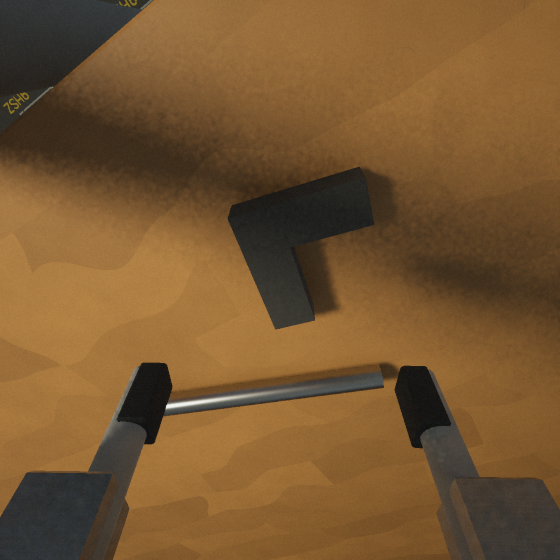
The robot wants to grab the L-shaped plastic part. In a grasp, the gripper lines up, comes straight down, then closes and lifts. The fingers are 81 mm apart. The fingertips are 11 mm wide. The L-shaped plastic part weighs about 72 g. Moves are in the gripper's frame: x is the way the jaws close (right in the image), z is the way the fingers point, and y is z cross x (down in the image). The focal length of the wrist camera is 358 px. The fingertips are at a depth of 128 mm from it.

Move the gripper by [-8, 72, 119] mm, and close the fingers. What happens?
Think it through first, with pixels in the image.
Open fingertips: [218, 315] and [326, 317]
Their height above the table: 4 mm
Way in: clear.
The fingers overlap it by 16 mm from their tips.
They only catch its edge, so the first finger pushes it aside.
Answer: A finger catches its edge, and pushes it aside.

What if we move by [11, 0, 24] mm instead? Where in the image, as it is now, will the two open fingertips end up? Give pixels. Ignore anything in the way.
[211, 330] and [408, 333]

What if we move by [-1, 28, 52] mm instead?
[204, 333] and [359, 335]
